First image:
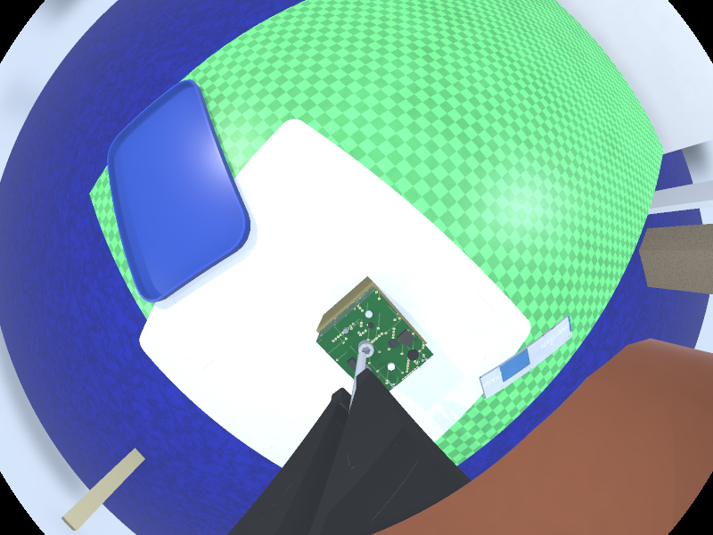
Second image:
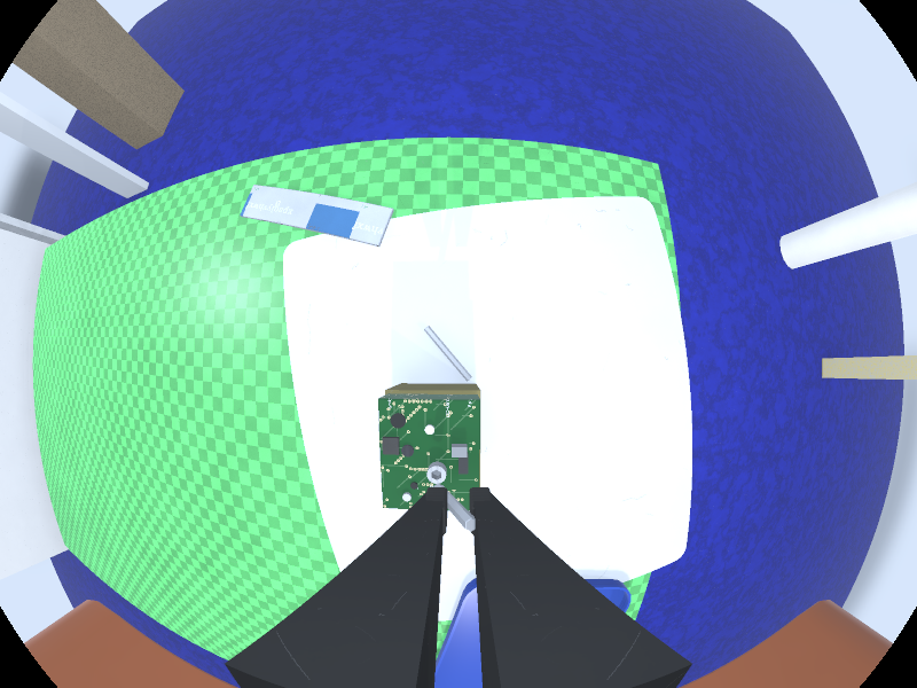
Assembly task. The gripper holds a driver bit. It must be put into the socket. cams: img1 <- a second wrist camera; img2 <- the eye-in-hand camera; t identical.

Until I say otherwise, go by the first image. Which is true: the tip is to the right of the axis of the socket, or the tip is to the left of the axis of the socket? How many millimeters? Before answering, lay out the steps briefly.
Tip at [362, 354], socket at [366, 350]
Gap along the axis ≈ 9.7 mm
Pushed straight in, it lands at [361, 348]
Its miss has a component of 4.4 px to the left
Scale that way ≈ 1.7 px/mm
Offset = 4.4 / 1.7 = 2.6 mm
Answer: 2.6 mm left

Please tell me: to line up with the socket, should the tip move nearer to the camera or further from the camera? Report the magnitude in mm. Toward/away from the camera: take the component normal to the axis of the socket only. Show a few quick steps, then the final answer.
The first image: tip at [362, 354], socket at [366, 350]
The second image: tip at [438, 488], socket at [436, 475]
Let g be the gap along the axis, d the offset away from the first image's camera, and s the offset to the right in the first image
s ≈ -2.6 mm
In the first image it looks 1.9 mm out along the axis: 0.36 g + 0.93 d + 0.02 s = 1.9
In the second image it looks 5.8 mm out along the axis: 0.35 g - 0.87 d - 0.34 s = 5.8
Solving: g = 9.8 mm, d = -1.7 mm
Answer: 1.7 mm further

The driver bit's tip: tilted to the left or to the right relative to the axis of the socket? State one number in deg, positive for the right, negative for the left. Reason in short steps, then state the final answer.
Tip at [362, 354]
10 mm back along its center line: [360, 366]
If it were straight, that would be at [363, 361]
The difference has a component of 3.3 px to the left
At about 1.93 px/mm, that's 3.3 / 1.93 = 1.7 mm
Its back end leans asin(1.7 / 10) = 10° that way, so its tip points to the right
Answer: 10

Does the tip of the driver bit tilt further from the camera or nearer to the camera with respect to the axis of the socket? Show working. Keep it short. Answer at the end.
Tip at [362, 354]
10 mm back along its center line: [360, 366]
If it were straight, that would be at [363, 361]
The difference has a component of 4.3 px further from the camera
At about 1.73 px/mm, that's 4.3 / 1.73 = 2.5 mm
Its back end leans asin(2.5 / 10) = 14° that way, so its tip points nearer to the camera
Answer: nearer

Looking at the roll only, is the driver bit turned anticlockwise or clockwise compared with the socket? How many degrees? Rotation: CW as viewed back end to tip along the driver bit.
Can't tell exactly from this view: somewhere between 8° clockwise and 21° anticlockwise. I'd look again from closer, or from another side.
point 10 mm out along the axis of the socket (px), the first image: [367, 357]
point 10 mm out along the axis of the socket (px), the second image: [435, 482]
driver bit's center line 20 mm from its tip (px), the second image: [449, 500]
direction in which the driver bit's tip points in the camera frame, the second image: [-0.28, 0.17, 0.95]
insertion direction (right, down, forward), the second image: [0.00, 0.05, 1.00]
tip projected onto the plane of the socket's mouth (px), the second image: [439, 480]
